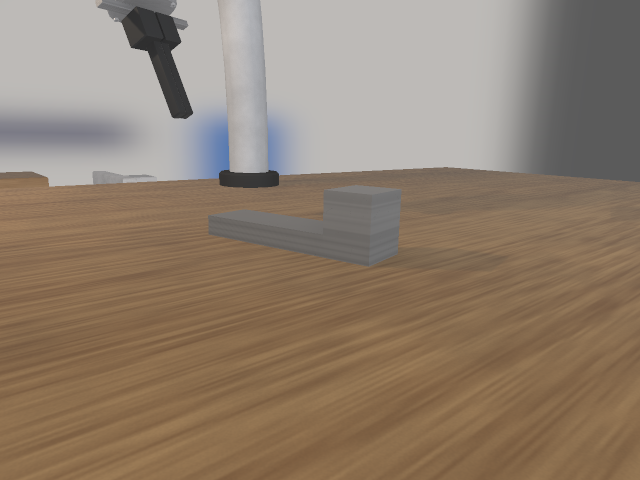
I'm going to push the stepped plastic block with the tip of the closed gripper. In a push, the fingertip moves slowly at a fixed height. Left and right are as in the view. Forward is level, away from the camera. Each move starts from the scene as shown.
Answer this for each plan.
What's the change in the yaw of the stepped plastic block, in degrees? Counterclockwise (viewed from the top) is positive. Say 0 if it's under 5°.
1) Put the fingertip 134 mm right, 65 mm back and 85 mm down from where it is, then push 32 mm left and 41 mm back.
30
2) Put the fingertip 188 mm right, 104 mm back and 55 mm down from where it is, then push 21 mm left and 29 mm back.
-13
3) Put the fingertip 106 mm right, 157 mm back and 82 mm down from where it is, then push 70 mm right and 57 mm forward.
46
